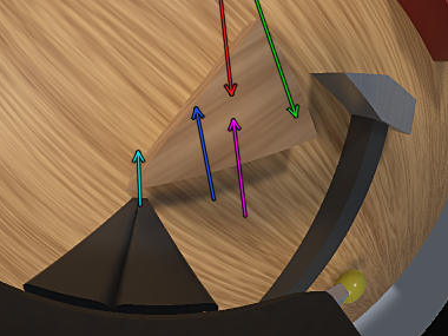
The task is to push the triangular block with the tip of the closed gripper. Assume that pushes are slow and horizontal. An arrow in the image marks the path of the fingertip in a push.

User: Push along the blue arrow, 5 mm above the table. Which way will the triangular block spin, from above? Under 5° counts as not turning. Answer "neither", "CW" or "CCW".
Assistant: CW
